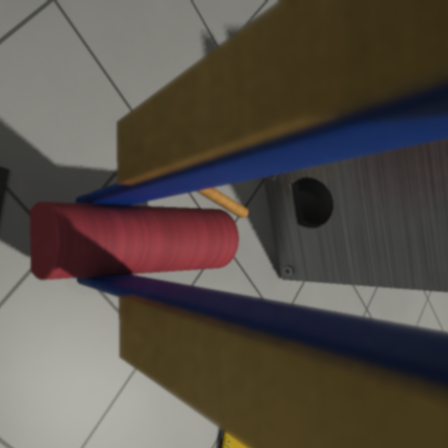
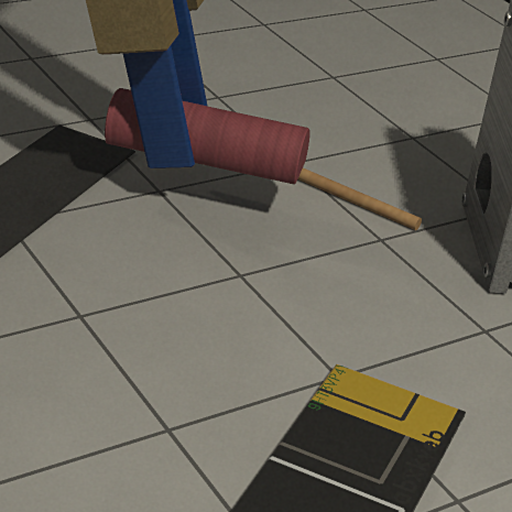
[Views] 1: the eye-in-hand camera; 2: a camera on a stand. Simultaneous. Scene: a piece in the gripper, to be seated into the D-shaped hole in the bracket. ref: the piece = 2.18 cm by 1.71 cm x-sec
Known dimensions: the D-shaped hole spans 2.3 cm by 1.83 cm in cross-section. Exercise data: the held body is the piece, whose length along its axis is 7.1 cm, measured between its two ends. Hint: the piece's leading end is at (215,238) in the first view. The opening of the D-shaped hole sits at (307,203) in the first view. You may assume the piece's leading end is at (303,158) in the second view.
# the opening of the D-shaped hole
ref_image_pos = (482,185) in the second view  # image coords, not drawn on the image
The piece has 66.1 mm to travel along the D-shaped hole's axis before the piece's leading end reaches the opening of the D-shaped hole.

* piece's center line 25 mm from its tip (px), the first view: (163,239)
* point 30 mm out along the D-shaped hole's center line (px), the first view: (266,219)
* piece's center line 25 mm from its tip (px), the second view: (235,143)
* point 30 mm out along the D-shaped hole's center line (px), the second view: (401,179)
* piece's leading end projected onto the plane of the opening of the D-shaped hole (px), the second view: (484,172)
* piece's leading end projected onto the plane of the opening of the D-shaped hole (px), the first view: (315,198)
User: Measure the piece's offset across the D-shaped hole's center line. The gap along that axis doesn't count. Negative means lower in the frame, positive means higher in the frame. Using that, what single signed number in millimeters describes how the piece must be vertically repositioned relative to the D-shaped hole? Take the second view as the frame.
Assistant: -4.7 mm
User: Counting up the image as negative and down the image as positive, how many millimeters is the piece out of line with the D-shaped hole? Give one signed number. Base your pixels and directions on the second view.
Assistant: -4.7 mm
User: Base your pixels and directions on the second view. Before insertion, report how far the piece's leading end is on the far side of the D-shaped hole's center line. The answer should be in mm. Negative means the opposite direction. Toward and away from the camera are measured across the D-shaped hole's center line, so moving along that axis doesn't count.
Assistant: -0.4
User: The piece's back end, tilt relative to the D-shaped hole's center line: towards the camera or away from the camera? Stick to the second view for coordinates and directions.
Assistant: away
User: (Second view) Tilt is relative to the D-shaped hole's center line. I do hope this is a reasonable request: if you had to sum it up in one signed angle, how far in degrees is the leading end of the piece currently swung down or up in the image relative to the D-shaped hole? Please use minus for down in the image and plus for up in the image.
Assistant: -8°
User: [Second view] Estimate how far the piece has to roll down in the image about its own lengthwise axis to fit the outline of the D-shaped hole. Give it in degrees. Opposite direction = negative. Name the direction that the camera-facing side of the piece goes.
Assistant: 0
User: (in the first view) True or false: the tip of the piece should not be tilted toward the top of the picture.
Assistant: False
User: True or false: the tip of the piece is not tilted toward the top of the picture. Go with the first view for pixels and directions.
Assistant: True
